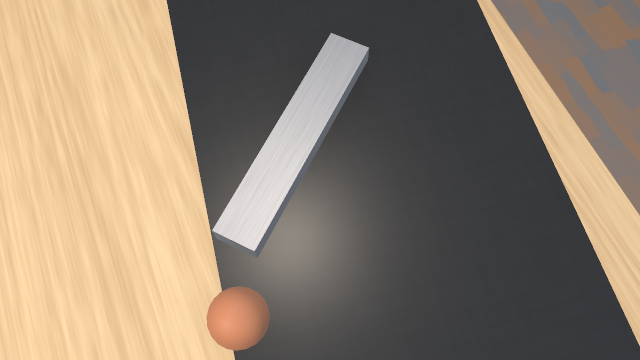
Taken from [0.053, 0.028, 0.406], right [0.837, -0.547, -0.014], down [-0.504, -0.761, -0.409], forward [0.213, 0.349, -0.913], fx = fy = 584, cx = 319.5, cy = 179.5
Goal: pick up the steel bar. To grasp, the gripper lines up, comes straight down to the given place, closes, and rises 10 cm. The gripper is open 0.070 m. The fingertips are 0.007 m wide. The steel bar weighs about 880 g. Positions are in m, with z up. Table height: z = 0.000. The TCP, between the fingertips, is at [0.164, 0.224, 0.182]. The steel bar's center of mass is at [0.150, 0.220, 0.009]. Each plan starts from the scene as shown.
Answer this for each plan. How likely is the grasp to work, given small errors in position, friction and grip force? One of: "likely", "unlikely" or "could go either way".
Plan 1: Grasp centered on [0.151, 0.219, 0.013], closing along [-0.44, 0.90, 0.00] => likely
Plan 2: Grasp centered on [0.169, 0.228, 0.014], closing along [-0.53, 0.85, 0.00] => could go either way
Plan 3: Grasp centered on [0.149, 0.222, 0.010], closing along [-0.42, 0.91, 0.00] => likely
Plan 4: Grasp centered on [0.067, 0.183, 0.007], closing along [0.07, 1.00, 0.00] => unlikely
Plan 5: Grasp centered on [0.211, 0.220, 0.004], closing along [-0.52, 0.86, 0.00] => unlikely
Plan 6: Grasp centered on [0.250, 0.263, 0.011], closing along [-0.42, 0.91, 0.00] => unlikely
